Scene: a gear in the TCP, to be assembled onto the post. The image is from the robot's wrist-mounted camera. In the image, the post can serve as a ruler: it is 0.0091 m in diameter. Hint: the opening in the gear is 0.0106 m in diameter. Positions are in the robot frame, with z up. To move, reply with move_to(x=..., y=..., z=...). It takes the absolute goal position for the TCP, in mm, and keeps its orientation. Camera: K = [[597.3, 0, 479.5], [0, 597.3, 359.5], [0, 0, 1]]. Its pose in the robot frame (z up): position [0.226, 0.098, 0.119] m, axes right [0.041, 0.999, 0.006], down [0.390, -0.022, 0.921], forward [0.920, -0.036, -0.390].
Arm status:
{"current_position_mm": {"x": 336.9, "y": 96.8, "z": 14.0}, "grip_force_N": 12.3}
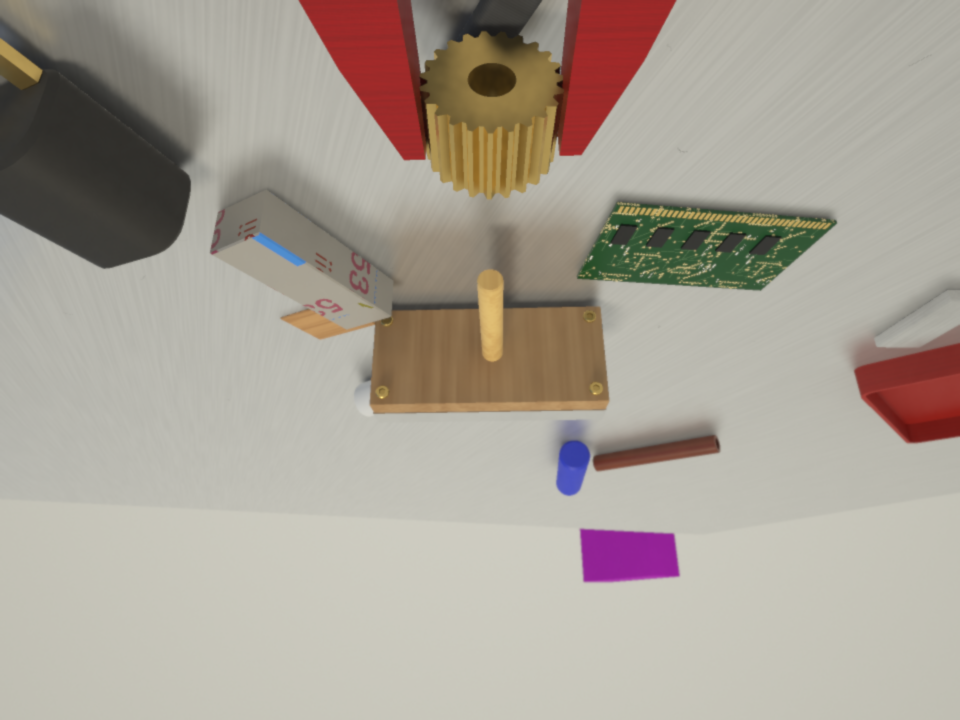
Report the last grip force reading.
12.3 N
